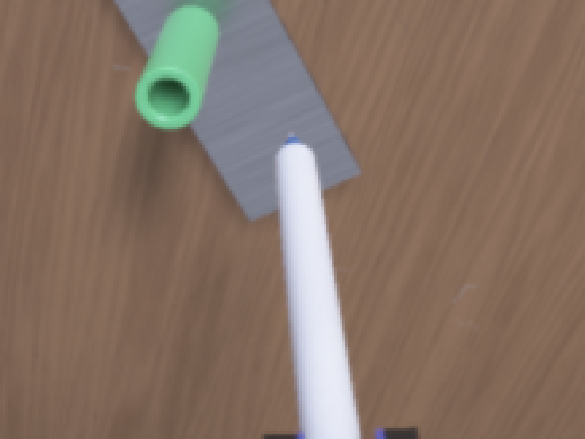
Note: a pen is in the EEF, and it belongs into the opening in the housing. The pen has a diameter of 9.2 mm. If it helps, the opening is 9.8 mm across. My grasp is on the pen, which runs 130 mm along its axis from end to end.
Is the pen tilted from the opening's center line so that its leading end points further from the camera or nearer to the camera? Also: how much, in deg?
nearer, 3.8°

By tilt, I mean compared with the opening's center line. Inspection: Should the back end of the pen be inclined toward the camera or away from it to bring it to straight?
The back end should be inclined 3.8° toward the camera.

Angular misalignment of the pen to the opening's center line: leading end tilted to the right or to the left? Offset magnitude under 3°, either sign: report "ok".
left

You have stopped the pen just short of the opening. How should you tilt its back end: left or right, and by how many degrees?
Left, 5.3°

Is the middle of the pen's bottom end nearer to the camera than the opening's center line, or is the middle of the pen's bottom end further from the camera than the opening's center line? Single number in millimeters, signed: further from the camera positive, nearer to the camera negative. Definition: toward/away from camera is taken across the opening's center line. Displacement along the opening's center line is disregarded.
2.8

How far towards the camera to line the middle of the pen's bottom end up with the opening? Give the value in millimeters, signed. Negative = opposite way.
2.8
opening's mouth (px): (167, 99)
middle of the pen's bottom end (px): (291, 135)
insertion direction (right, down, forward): [-0.05, -0.54, 0.84]
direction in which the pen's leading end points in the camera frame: [-0.12, -0.61, 0.78]
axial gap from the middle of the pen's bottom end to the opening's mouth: 1.5 mm
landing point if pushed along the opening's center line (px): (291, 132)
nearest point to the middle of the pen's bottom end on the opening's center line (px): (167, 101)
